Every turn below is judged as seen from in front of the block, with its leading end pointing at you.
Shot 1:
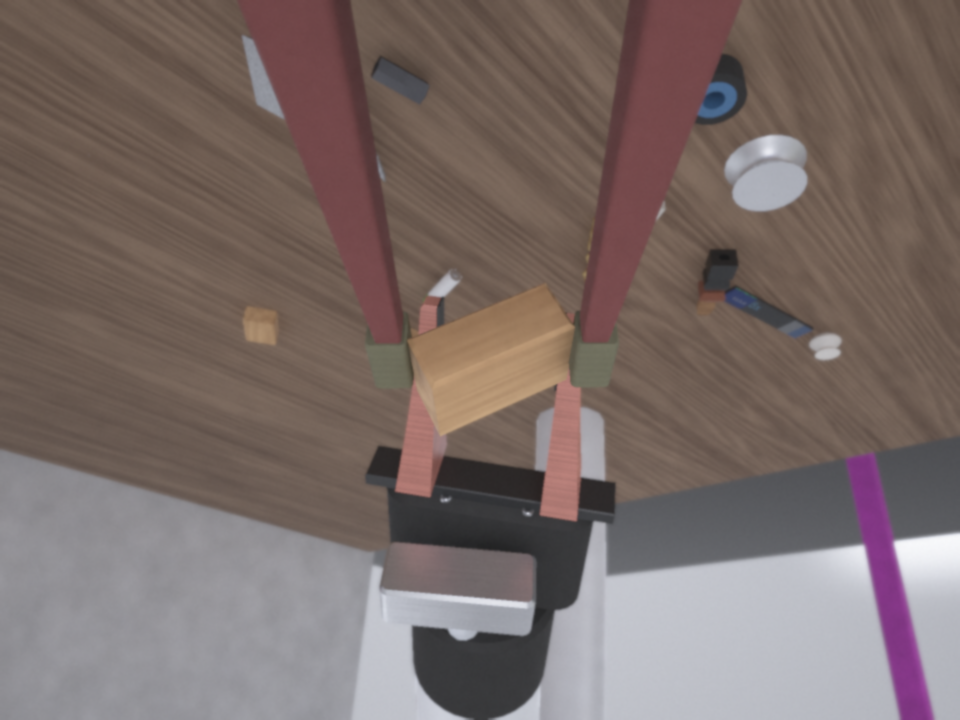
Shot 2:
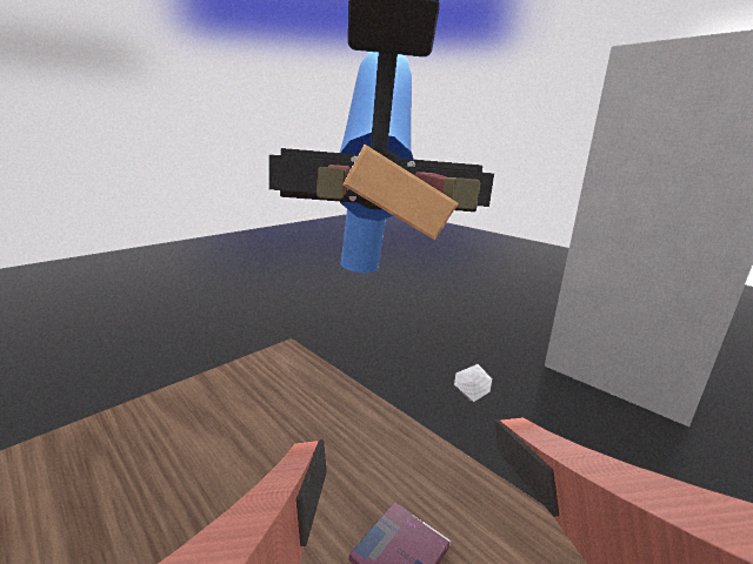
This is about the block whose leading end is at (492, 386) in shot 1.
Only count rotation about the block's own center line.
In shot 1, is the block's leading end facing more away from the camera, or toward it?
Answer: away
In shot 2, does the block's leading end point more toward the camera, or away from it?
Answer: toward
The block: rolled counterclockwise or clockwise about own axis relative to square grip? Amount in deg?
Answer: 26 degrees clockwise
